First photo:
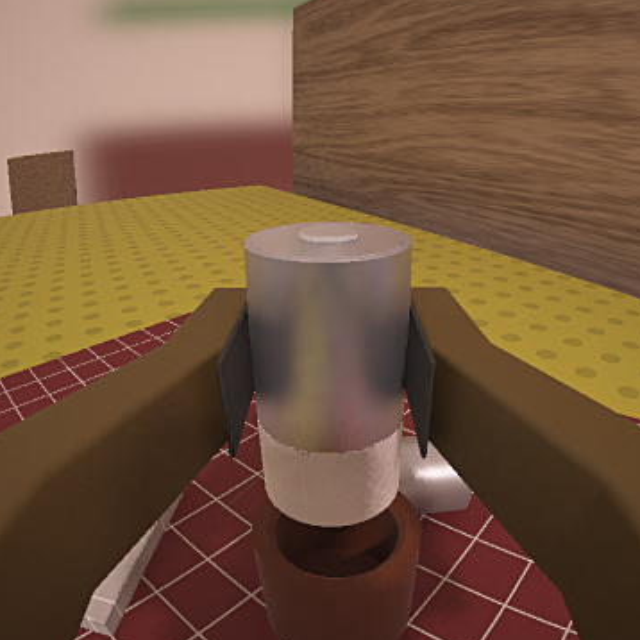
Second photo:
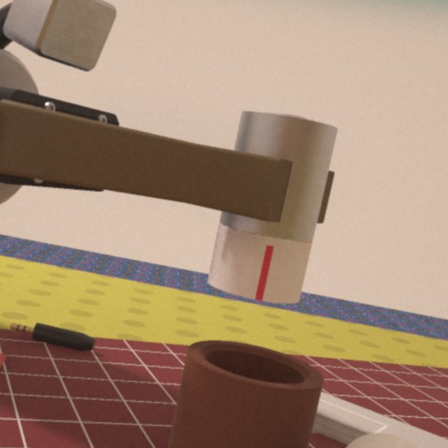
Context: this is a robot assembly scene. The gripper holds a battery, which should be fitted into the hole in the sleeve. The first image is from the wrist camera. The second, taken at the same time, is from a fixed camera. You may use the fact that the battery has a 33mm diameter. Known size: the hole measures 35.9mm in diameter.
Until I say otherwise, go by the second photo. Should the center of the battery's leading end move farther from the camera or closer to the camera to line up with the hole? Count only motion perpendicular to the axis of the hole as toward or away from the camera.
closer

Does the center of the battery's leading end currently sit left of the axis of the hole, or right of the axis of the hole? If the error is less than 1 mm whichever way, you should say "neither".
left

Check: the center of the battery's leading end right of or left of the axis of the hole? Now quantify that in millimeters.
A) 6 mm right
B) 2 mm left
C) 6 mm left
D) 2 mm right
C

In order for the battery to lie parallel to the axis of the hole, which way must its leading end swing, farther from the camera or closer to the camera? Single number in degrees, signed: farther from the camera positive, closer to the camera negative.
0
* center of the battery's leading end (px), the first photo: (332,480)
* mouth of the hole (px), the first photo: (336,525)
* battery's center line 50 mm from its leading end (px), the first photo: (328,290)
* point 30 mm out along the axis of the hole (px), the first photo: (334,446)
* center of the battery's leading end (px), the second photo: (252,291)
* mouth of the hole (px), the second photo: (255,362)
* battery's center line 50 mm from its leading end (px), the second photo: (282,151)
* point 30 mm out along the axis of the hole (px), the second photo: (272,281)
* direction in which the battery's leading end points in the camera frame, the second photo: [-0.19, 0.97, 0.15]
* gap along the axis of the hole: 24 mm
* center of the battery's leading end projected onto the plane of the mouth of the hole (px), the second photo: (238,356)
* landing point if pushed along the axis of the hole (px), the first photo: (333,543)
